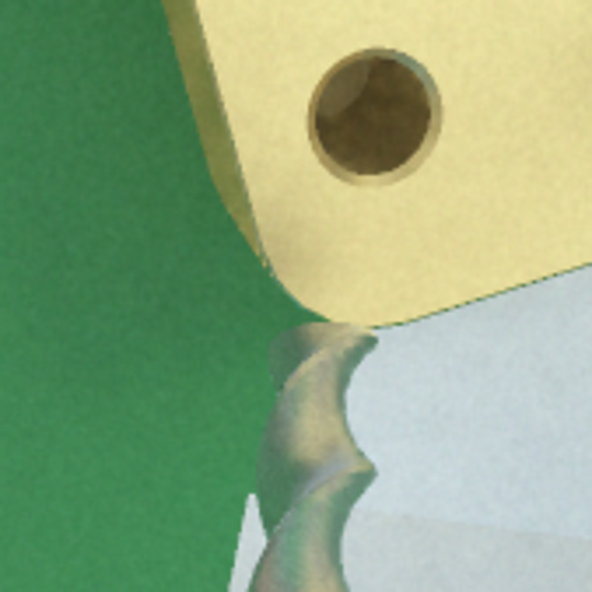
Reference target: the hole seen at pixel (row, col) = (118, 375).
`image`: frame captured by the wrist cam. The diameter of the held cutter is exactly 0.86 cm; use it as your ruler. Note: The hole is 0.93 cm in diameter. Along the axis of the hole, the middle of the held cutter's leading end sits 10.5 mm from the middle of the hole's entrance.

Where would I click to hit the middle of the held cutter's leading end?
(322, 344)
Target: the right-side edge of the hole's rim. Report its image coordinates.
(432, 117)
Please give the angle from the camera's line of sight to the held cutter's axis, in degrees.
25
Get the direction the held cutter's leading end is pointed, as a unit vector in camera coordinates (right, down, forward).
[0.07, -0.56, 0.83]
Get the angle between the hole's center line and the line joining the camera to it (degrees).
16
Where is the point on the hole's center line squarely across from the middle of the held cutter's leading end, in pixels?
(403, 146)
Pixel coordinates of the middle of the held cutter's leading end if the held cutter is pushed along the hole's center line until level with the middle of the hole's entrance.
(299, 308)
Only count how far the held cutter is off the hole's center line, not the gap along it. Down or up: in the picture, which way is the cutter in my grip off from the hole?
down
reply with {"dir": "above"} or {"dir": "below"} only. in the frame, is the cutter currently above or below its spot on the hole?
{"dir": "below"}
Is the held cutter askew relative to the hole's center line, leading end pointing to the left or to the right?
right
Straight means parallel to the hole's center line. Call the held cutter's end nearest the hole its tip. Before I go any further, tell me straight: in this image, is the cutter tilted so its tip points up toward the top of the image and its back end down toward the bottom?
Yes
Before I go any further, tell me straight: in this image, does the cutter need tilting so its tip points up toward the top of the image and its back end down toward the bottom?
No
